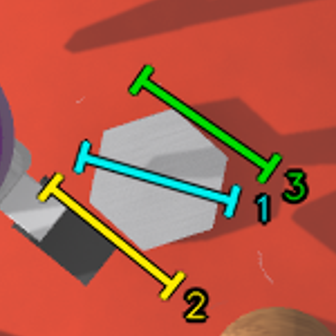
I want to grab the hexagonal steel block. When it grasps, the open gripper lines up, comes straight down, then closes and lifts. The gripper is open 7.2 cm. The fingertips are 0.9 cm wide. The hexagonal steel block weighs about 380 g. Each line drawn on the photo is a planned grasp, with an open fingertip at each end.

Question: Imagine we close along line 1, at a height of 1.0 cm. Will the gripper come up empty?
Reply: No
